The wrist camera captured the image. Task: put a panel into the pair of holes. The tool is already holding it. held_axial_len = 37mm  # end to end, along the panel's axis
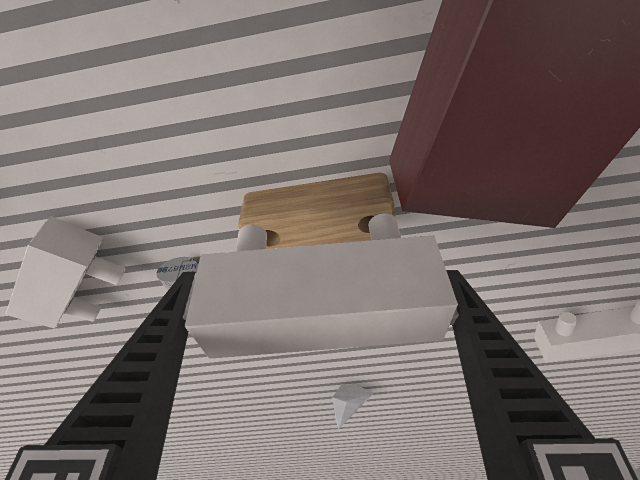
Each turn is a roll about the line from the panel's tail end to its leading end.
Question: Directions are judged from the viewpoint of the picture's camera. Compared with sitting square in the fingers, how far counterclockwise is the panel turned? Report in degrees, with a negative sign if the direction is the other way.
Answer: 4
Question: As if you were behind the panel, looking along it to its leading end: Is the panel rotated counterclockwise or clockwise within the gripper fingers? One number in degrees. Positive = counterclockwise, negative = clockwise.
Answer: 4
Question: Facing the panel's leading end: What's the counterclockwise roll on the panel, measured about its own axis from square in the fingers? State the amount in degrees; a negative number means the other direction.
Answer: -4
